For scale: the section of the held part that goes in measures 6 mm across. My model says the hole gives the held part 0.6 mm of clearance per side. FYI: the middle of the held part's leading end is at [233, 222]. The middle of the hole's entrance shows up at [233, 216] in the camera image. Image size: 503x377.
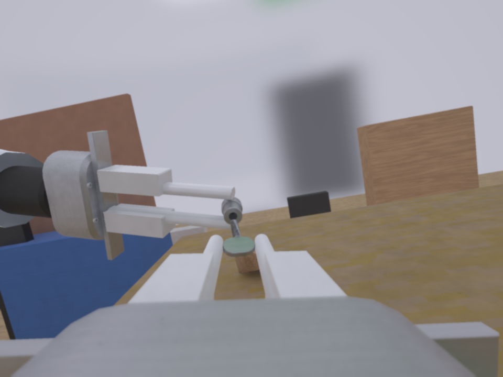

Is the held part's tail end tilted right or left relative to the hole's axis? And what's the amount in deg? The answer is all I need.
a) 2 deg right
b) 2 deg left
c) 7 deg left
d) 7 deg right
a
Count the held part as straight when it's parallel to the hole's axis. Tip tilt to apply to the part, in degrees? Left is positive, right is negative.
-2°
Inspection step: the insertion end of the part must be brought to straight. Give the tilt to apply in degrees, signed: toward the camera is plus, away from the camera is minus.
-15°
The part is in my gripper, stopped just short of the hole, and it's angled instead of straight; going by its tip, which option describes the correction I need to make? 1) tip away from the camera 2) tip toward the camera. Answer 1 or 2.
1
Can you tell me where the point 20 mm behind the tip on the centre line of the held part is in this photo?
[237, 239]
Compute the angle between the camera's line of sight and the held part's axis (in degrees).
39
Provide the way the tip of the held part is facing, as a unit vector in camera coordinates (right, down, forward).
[-0.19, -0.52, 0.83]
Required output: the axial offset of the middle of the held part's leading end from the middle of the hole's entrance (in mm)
12
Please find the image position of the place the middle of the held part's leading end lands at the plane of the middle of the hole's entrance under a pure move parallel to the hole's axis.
[232, 216]
